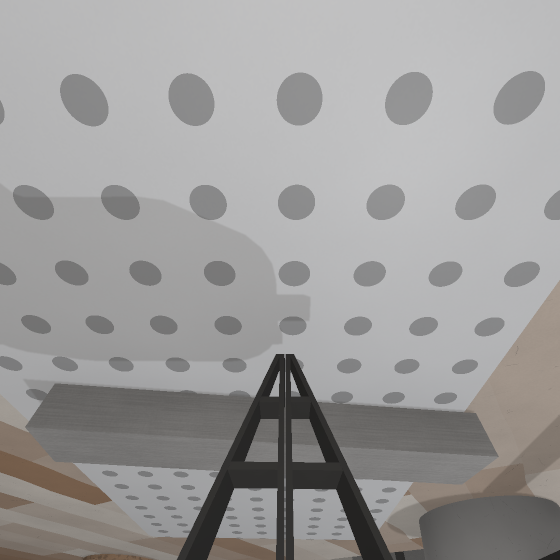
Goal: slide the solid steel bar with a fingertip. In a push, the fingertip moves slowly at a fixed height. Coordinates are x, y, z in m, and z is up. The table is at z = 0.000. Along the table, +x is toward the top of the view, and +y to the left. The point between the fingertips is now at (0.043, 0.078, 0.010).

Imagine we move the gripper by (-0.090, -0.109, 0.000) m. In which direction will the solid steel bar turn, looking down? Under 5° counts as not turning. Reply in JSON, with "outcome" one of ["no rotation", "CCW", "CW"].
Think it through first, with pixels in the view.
The push goes from (285, 360) to (474, 460).
In the view, it goes mostly right.
The center of mass is at (269, 436).
The push's line passes above the center of mass.
Pushing right, above the center of mass, turns it clockwise.
Answer: {"outcome": "CW"}

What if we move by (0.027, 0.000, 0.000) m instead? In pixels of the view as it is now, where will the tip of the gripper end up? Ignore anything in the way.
(285, 308)

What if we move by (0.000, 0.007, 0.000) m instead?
(267, 359)
